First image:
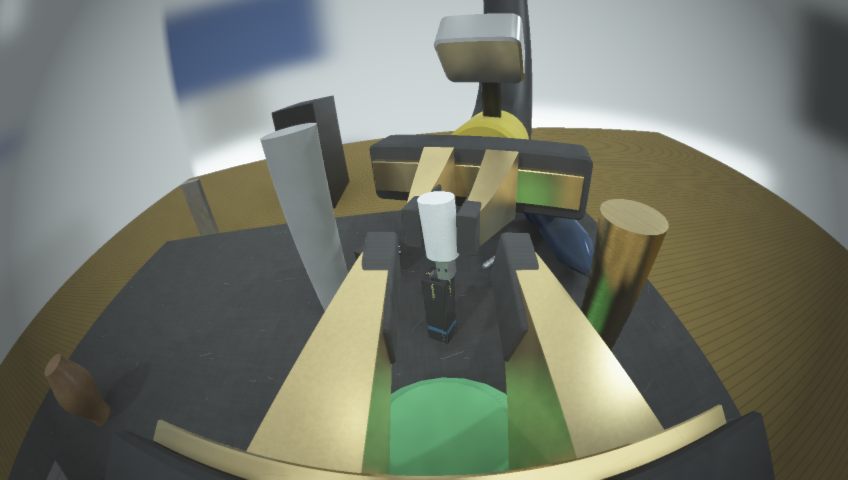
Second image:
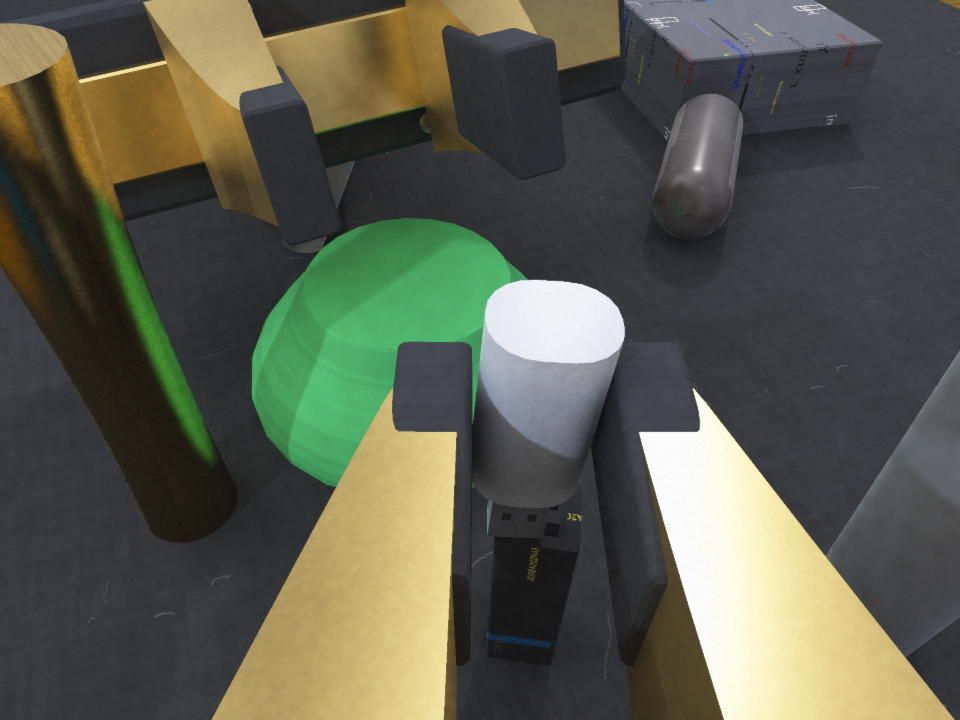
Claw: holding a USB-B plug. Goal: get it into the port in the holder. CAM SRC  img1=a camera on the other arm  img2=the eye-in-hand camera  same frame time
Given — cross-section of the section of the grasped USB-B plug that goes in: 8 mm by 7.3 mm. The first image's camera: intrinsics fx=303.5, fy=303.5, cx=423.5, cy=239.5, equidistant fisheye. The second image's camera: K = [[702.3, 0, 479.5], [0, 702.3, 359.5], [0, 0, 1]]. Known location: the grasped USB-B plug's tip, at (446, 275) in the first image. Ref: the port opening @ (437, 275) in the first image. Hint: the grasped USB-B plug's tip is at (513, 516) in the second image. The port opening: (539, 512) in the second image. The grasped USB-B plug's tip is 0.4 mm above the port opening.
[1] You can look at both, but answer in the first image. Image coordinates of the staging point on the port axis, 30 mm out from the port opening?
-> (432, 220)
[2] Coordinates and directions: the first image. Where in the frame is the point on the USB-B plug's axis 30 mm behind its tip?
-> (438, 218)
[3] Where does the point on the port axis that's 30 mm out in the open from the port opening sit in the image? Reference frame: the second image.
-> (560, 374)
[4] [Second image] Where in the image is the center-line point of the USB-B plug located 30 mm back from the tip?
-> (542, 380)
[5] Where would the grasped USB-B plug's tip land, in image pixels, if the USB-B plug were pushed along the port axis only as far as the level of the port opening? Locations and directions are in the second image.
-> (513, 517)
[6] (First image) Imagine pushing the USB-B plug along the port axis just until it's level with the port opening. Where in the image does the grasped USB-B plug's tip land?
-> (446, 275)
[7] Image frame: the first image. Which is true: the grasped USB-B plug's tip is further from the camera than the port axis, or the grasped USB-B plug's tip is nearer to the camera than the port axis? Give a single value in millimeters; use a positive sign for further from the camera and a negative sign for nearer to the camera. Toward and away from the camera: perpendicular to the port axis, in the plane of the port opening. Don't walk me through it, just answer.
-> -0.5
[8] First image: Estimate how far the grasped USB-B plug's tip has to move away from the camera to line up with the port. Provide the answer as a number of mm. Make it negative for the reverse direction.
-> 0.5
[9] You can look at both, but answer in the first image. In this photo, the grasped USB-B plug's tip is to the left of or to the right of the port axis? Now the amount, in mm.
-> Right, 4.0 mm
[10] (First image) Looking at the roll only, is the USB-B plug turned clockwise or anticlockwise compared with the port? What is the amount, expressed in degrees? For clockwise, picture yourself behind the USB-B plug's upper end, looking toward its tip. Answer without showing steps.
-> Anticlockwise, 8°
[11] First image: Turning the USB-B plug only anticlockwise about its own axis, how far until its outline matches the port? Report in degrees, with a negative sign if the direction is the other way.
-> -8
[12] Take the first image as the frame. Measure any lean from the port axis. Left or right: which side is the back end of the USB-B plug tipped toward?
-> Left
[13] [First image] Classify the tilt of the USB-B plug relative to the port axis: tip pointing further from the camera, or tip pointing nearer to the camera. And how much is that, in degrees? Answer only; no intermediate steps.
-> Nearer, 1°
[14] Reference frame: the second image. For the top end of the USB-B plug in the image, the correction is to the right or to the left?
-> left
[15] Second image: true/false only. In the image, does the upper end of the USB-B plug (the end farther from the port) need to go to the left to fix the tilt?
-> true
